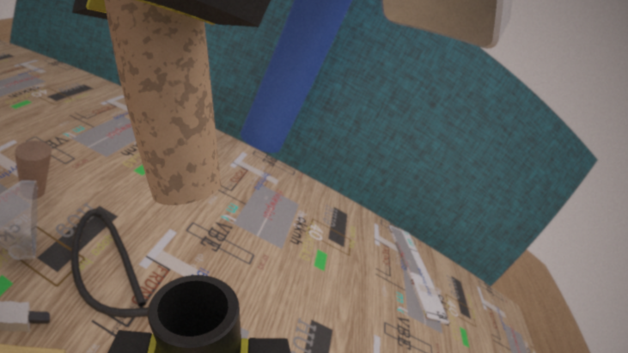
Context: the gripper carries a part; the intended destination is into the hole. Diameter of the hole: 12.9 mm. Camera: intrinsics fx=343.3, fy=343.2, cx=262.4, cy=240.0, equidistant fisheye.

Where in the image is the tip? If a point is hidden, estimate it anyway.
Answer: [186, 188]
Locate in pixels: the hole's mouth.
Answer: [192, 306]
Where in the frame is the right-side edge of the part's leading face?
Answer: [220, 180]
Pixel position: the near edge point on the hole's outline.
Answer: [197, 335]
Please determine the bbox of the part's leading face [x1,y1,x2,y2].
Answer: [152, 174, 221, 205]
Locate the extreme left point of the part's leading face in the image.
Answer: [152, 196]
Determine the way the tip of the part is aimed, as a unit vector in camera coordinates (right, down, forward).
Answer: [0.09, 0.82, 0.56]
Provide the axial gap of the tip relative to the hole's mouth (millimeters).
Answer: 19.6
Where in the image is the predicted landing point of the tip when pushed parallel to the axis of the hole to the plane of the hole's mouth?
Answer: [199, 274]
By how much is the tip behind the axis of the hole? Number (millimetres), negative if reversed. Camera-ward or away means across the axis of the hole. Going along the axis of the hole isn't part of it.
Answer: 7.7
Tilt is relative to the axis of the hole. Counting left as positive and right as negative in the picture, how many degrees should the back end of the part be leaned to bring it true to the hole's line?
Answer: -4.0°
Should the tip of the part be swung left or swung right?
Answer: It should be swung left.
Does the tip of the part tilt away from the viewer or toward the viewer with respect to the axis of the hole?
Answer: toward
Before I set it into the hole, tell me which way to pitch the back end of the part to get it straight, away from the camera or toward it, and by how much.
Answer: Toward the camera by 7.5°
